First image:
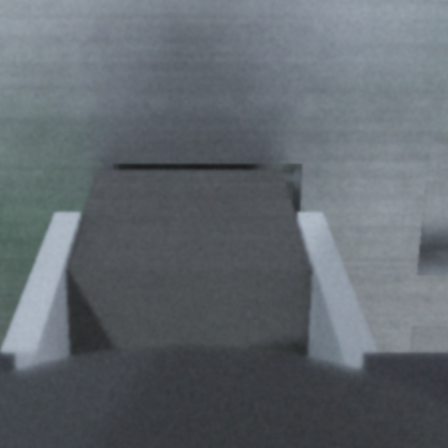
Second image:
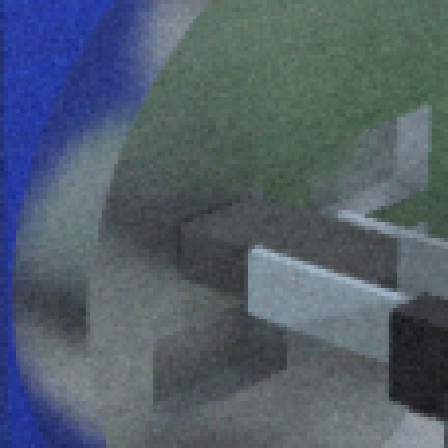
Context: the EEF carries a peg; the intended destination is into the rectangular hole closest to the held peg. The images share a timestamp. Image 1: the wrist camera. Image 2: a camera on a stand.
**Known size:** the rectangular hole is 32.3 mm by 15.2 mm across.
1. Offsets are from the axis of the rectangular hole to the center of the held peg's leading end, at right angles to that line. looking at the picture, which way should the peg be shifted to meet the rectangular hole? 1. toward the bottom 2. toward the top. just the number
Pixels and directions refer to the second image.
2
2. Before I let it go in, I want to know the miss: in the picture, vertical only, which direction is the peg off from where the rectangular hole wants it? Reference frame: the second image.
Down
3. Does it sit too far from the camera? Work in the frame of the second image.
No.
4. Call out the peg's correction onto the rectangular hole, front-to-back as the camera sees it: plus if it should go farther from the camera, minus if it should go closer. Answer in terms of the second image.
+2.8 mm
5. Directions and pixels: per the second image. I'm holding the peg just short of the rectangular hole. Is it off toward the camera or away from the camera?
It's off toward the camera.
